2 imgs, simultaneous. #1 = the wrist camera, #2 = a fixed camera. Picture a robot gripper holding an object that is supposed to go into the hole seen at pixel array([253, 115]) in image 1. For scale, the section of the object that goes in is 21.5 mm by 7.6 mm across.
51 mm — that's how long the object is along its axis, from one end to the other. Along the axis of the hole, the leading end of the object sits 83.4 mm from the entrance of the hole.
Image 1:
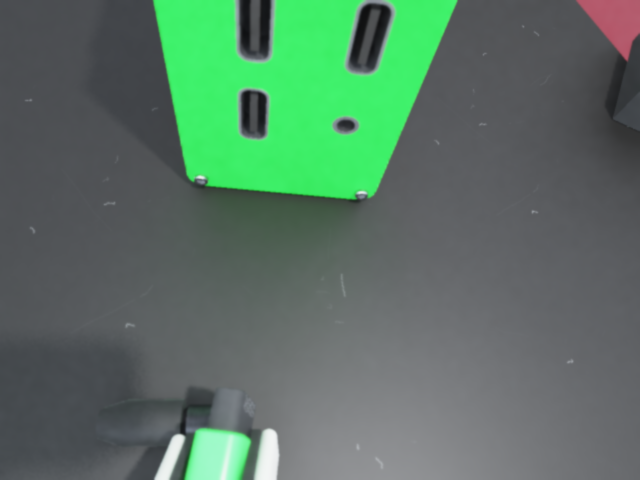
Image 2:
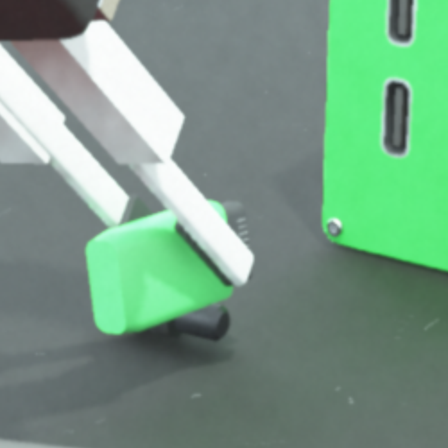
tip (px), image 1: (237, 396)
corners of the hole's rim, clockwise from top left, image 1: (240, 88), (267, 91), (265, 139), (241, 136)
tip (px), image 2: (238, 240)
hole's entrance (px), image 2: (396, 118)
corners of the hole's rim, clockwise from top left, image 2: (386, 79), (409, 84), (406, 156), (383, 151)
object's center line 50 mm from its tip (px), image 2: (107, 286)
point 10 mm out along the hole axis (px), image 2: (378, 125)
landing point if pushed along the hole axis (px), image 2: (403, 168)
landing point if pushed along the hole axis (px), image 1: (262, 145)

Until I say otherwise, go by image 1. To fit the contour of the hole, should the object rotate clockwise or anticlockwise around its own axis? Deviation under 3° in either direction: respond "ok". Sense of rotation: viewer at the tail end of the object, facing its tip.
clockwise

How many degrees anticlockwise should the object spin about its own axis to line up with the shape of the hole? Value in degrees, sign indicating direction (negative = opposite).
-10

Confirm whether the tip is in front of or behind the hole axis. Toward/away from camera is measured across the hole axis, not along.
behind

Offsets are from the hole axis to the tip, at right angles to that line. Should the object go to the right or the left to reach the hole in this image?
The left

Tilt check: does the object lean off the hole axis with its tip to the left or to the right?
right

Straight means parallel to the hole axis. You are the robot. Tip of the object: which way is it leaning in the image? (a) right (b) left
a

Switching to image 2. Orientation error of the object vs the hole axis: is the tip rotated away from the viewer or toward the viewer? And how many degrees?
toward, 5°
